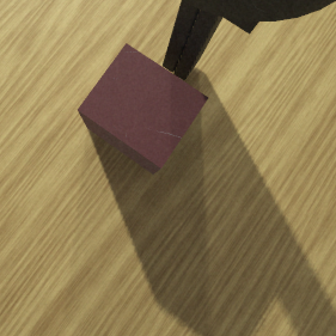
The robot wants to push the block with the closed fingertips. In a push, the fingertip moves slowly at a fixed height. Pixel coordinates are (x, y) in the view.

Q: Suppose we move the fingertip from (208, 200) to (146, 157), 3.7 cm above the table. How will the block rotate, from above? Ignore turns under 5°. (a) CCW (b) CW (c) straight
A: b
